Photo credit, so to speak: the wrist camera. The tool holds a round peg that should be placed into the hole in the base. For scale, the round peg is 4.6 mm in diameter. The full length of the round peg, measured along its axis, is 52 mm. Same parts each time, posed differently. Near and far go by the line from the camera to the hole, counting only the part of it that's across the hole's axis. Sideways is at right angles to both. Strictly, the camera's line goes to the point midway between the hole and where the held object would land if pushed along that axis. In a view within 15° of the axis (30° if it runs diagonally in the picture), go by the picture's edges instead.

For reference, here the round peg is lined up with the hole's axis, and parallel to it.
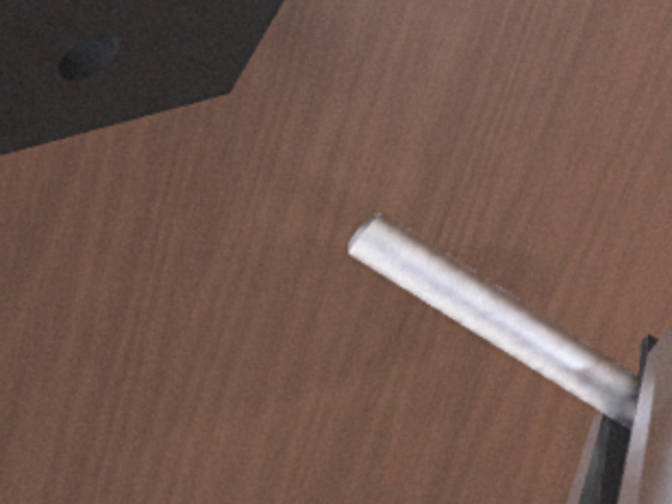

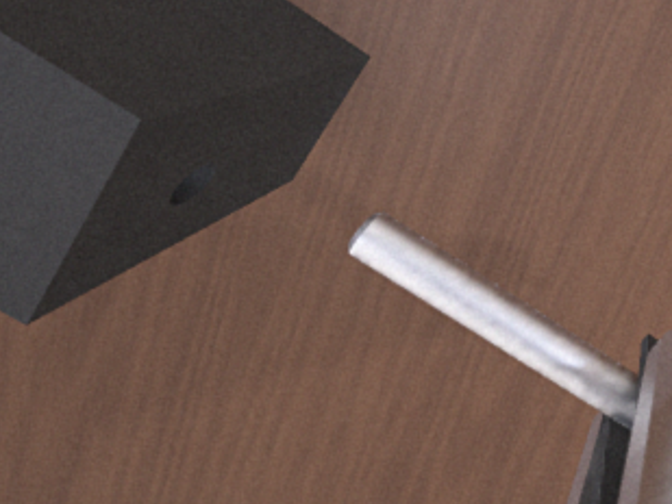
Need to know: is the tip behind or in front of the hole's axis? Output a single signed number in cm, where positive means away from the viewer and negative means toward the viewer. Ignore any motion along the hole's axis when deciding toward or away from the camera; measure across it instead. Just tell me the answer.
-0.72
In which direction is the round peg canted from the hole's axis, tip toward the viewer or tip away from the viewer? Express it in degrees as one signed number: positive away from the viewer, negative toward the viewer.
0
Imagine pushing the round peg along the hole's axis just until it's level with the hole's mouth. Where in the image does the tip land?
(205, 130)
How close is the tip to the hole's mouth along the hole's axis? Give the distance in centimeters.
1.61 cm
